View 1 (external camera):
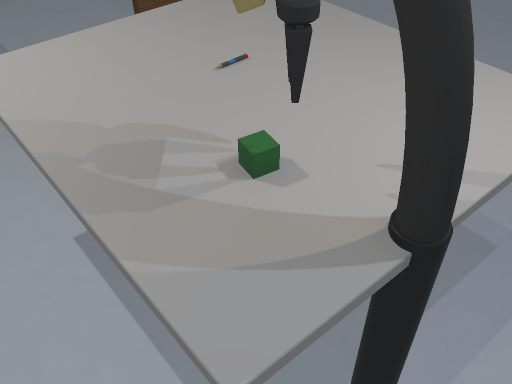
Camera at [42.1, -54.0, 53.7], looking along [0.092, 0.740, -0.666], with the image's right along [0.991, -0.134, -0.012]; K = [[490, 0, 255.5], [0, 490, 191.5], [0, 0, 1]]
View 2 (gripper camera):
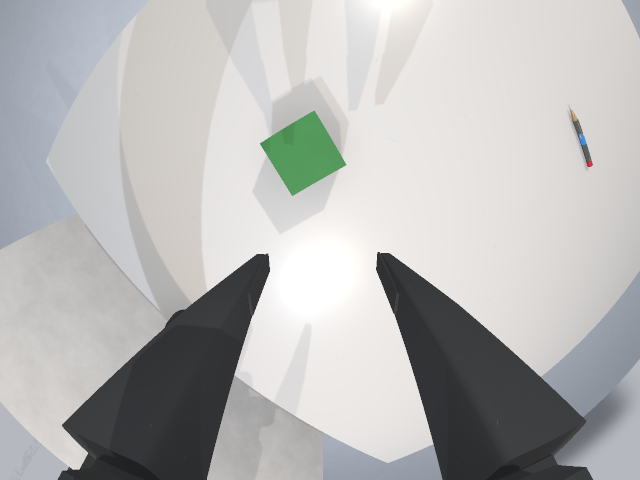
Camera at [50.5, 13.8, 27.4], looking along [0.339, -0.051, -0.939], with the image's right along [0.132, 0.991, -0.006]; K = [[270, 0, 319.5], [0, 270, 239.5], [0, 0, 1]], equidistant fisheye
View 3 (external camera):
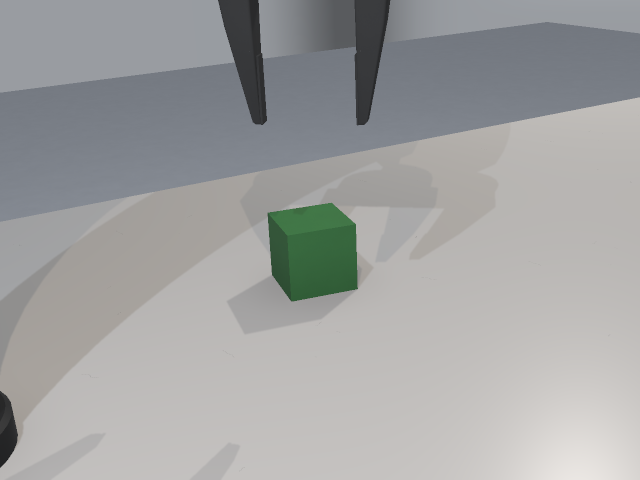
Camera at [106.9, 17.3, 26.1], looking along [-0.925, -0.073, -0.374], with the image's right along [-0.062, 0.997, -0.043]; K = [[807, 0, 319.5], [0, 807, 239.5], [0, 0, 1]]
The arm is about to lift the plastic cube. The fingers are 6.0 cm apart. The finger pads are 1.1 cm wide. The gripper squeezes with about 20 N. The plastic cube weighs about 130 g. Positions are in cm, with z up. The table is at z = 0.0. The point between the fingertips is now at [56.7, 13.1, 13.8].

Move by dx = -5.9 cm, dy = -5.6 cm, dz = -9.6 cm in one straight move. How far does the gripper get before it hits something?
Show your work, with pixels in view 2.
Path of the gripper's tip: [323, 261] to [249, 160]
Height above the table: 13.8 cm to 4.2 cm
After 11.4 cm, a finger hits the plastic cube at [289, 158].
Answer: About 11.4 cm
